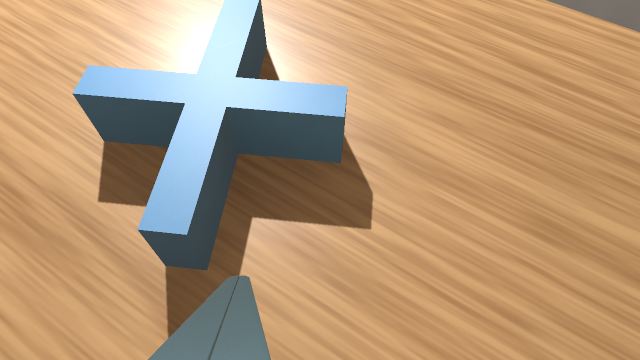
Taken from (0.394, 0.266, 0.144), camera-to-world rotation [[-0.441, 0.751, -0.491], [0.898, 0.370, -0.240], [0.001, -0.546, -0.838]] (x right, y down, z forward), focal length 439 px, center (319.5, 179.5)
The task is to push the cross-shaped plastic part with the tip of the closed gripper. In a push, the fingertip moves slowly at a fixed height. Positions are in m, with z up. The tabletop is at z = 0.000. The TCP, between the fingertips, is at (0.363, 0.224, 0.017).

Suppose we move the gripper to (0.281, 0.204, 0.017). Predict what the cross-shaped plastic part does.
It slides, and turns counterclockwise by about 25° (seen from above).

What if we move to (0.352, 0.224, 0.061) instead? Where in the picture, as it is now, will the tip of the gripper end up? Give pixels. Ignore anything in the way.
(236, 170)

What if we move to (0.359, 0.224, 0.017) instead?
(247, 270)

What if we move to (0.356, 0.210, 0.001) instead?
(222, 263)

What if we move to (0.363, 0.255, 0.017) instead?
(334, 327)

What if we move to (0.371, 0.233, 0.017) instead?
(252, 318)

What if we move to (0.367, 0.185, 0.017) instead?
(125, 240)
